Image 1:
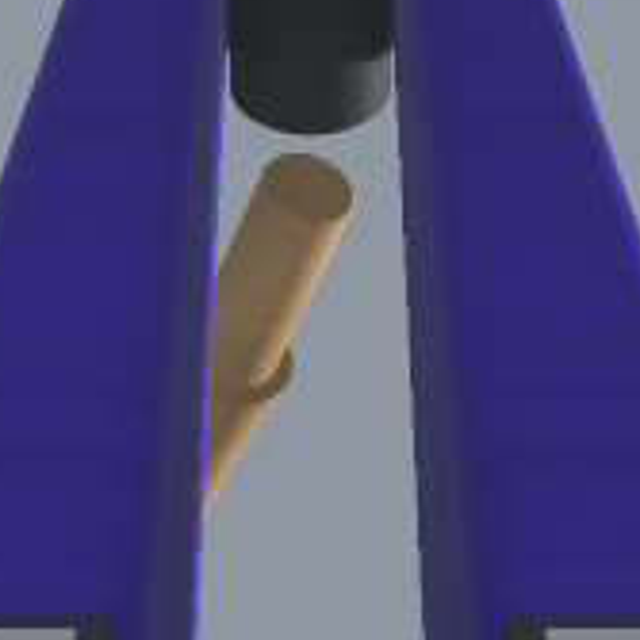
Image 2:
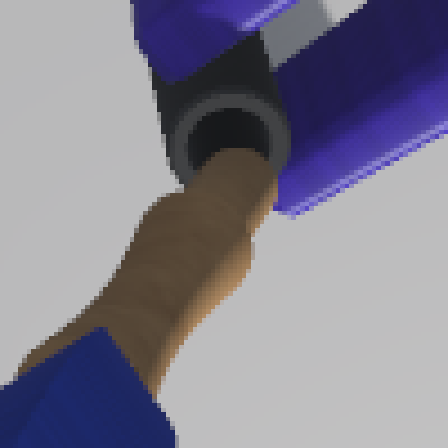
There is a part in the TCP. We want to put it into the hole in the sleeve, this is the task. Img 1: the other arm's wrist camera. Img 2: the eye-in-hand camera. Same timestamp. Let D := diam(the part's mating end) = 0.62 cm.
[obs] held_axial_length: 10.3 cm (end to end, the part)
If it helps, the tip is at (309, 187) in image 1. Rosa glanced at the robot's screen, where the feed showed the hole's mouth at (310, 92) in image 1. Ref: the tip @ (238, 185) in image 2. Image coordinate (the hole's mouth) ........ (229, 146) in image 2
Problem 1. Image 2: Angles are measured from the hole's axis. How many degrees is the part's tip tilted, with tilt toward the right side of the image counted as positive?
15°
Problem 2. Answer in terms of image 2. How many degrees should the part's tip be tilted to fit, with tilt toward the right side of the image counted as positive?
-15°
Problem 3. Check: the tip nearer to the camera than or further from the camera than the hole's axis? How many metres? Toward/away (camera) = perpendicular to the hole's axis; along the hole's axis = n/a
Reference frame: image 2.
0.0001 m nearer
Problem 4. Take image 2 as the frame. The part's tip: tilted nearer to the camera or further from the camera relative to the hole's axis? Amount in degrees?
14° further
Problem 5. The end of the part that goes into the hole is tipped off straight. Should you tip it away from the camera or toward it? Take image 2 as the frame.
toward
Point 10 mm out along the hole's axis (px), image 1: (310, 222)
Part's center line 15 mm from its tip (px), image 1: (239, 337)
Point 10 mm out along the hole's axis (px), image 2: (242, 202)
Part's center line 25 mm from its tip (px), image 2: (167, 283)
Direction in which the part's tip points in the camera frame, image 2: [0.33, -0.37, 0.87]
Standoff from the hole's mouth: 0.0072 m
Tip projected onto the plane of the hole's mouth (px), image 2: (228, 145)
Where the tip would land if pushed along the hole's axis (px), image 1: (309, 92)
